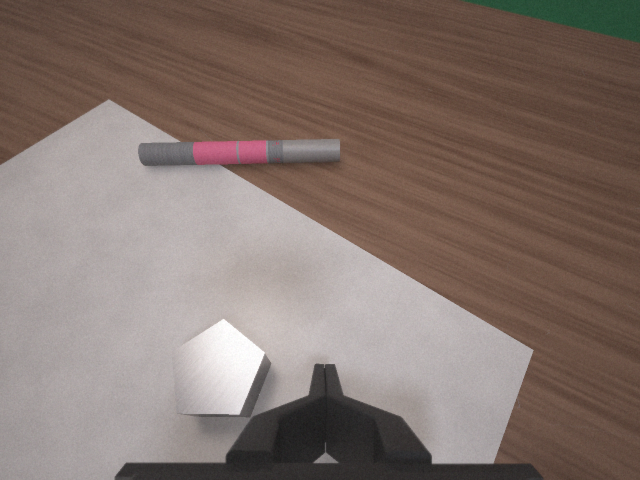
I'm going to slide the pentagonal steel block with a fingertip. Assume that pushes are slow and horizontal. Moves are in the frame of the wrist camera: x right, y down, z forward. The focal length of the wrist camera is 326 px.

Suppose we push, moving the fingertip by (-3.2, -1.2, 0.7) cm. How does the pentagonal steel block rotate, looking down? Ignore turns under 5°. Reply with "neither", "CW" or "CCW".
CCW
